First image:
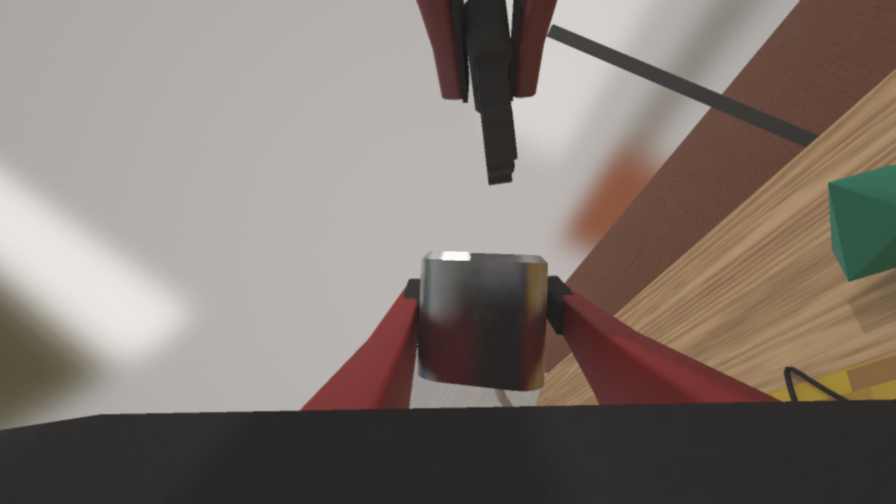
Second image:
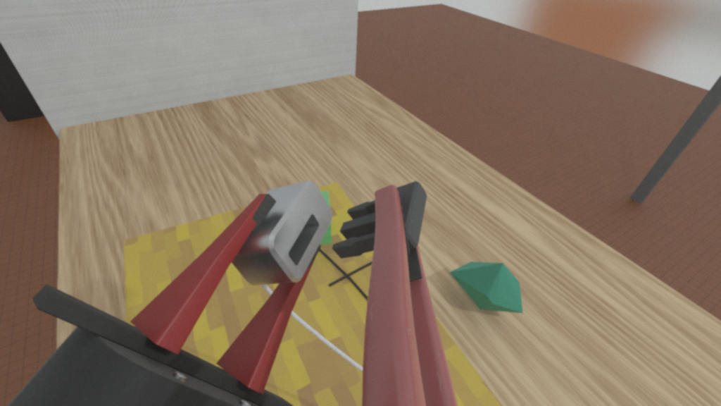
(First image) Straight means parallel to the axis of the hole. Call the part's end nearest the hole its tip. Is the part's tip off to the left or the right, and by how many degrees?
The right, 9°
